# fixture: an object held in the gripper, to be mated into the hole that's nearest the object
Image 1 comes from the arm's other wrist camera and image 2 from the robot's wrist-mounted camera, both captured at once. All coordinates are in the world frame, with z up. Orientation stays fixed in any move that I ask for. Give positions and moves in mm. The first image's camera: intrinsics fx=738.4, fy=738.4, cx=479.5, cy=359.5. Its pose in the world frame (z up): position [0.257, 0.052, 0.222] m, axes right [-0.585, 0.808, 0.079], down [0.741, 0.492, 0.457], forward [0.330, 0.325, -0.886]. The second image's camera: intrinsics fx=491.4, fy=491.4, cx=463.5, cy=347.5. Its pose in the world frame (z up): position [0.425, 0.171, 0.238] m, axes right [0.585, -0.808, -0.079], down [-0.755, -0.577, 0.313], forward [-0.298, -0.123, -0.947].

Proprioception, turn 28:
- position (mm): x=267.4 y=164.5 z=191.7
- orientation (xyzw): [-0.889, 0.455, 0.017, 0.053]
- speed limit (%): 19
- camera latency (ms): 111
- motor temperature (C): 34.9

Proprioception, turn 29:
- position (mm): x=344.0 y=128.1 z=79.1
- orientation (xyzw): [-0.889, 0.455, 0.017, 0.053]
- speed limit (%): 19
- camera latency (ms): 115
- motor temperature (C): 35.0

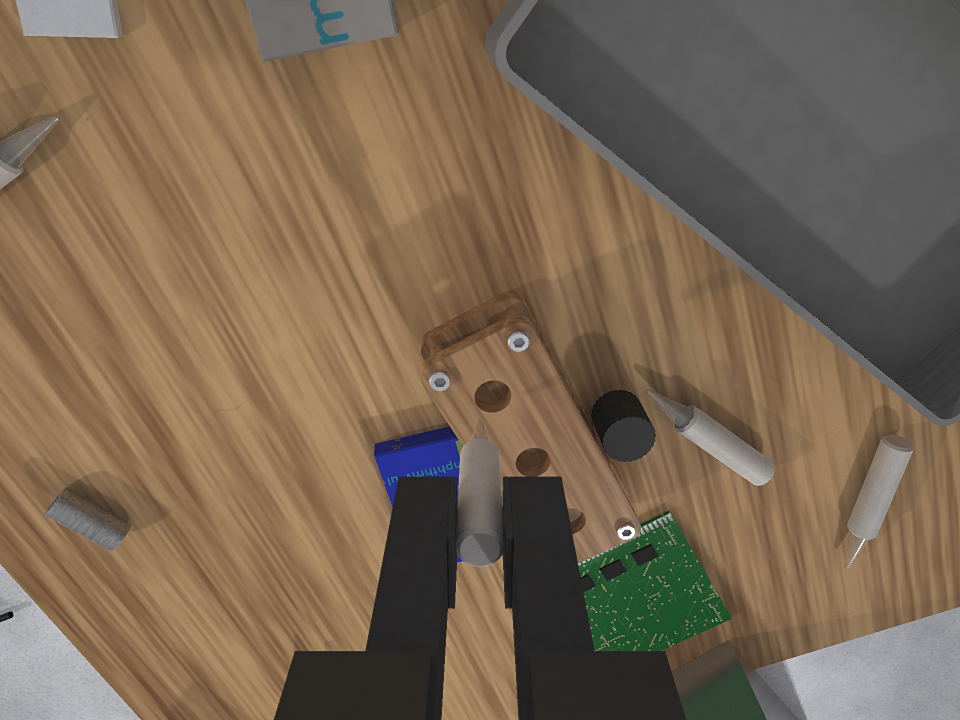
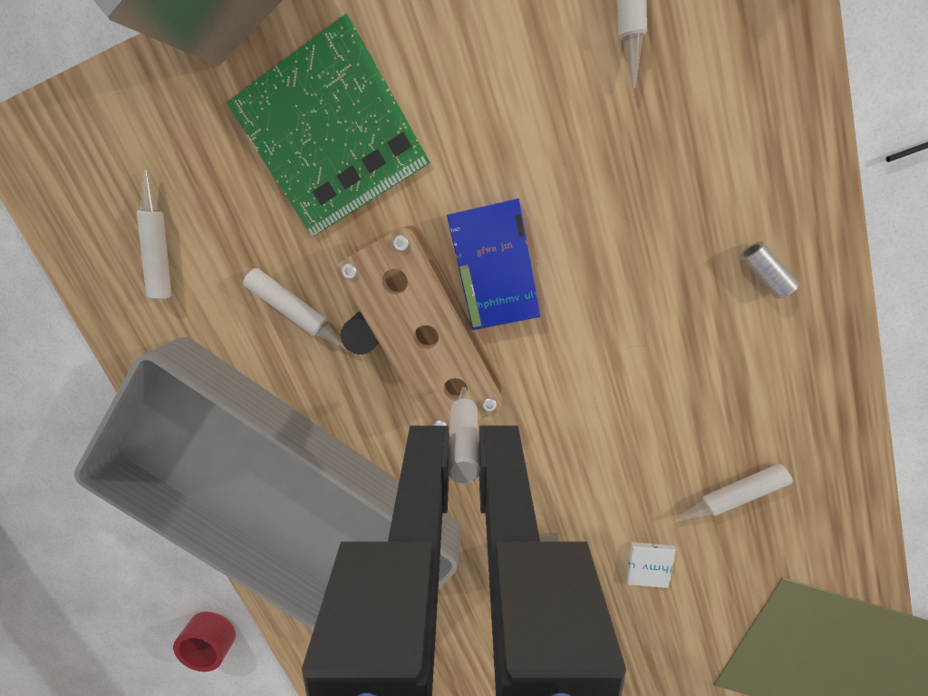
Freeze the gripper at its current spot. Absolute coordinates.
x=344.0 y=128.1 z=79.1
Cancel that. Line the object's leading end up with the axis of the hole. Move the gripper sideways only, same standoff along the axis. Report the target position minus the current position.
x=-6.1 y=1.3 z=0.0
